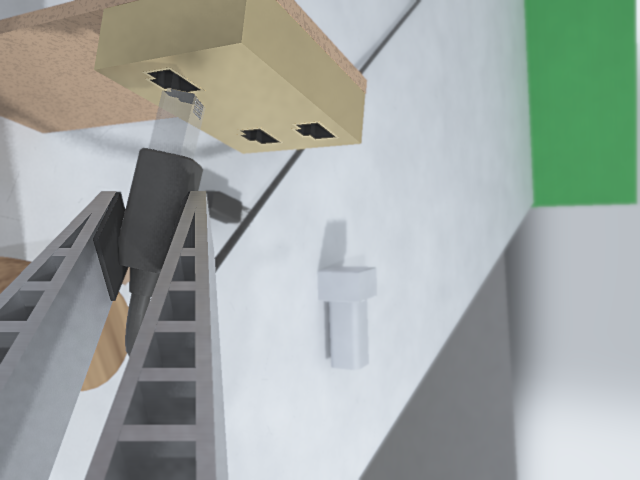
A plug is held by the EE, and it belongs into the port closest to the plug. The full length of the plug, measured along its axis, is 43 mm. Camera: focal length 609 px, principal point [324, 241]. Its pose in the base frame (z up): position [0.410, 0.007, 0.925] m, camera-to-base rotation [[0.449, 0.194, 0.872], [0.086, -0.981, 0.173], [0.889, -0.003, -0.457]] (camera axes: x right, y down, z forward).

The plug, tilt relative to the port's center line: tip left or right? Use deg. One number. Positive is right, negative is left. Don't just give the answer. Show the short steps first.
Tip at [187, 97]
30 mm back along its center line: [158, 218]
If it were straight, that would be at [171, 218]
The difference has a component of 12.2 px left
At about 4.37 px/mm, that's 12.2 / 4.37 = 2.8 mm
Its tail end leans asin(2.8 / 30) = 5° that way, so its tip points right
Answer: 5
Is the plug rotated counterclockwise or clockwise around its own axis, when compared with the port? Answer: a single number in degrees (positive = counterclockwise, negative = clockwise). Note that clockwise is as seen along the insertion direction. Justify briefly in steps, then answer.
Across its tip, its midline runs from [169, 94] to [204, 101]
Matched to the port, that would run from [173, 96] to [201, 98]
So it's rolled about 27° clockwise
Answer: -27
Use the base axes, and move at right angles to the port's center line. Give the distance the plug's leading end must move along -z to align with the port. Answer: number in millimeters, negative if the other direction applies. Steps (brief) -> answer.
Move right ≈ -3.5 mm, along [0.68, 0.00, 0.73]
Move farther from the camera ≈ 6.0 mm, along [0.73, 0.00, -0.68]
z: -3.5 × 0.73 + 6.0 × -0.68 = -6.6 mm
Answer: 6.6
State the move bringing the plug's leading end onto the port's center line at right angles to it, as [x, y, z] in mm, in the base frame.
[2.0, 0.0, -6.6]
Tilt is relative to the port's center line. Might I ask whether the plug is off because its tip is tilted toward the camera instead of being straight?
Yes
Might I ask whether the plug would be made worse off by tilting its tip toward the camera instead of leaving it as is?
Yes
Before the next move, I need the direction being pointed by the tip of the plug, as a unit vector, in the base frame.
[-0.04, 0.98, 0.17]
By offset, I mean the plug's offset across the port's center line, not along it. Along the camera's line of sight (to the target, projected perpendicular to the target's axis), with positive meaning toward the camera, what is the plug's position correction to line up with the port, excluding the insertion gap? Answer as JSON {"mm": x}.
{"mm": -6.0}
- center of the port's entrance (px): [174, 81]
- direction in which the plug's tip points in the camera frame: [0.22, -0.98, 0.05]
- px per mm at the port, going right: 4.1
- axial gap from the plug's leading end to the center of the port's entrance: 6.0 mm
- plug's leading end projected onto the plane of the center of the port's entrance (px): [190, 74]
